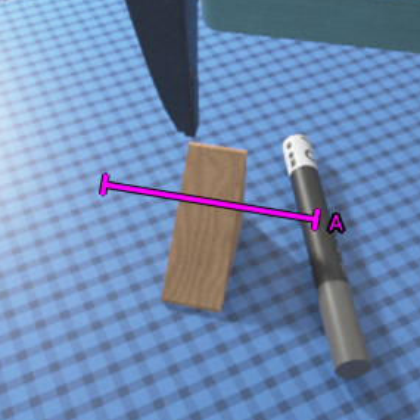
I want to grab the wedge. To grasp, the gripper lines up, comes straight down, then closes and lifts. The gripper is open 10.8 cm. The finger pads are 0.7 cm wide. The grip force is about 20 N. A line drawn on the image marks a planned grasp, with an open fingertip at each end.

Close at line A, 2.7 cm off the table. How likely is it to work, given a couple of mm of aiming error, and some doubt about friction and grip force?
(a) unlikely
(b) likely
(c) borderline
b
